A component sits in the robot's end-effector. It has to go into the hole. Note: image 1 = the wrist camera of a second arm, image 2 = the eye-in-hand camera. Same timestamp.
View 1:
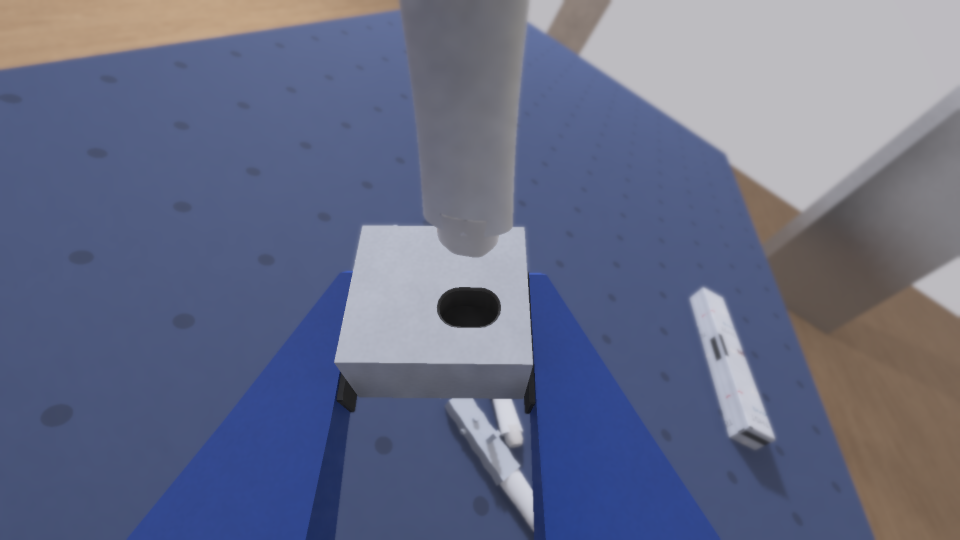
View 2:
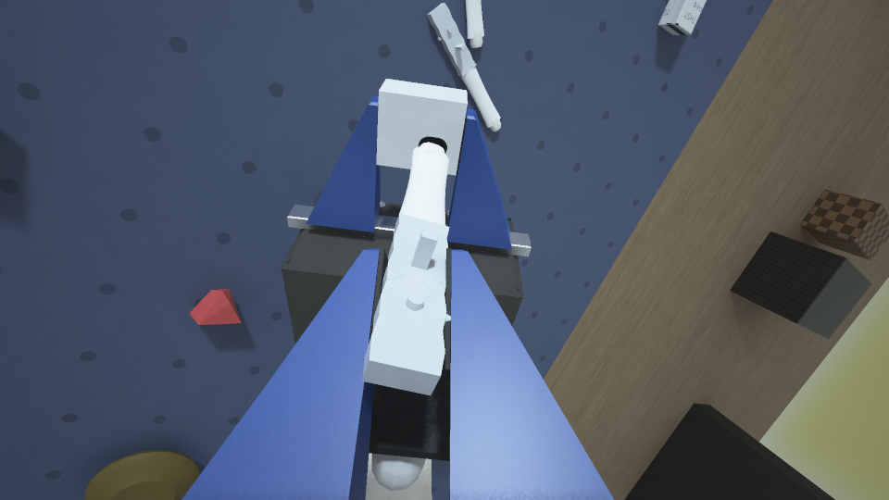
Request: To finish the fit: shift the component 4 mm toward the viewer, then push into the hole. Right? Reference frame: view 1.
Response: No. Roll the component 10 degrees anticlockwise, as seen from its rear end. Then make that move, and push it straight in.
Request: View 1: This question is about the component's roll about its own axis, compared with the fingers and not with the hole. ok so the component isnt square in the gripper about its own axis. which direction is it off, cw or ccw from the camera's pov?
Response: cw
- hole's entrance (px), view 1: (468, 307)
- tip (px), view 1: (468, 244)
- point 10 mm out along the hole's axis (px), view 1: (467, 271)
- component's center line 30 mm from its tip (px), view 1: (463, 25)
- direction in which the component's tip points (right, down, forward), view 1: [-0.01, 0.54, 0.84]
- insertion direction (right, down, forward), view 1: [-0.01, 0.56, 0.83]
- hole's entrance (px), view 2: (432, 147)
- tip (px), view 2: (432, 149)
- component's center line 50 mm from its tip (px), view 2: (419, 241)
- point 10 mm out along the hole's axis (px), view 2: (431, 159)
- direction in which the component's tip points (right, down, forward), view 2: [0.03, -0.60, 0.80]
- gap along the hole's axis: 11 mm
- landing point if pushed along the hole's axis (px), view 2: (434, 136)
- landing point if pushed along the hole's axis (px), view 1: (469, 286)
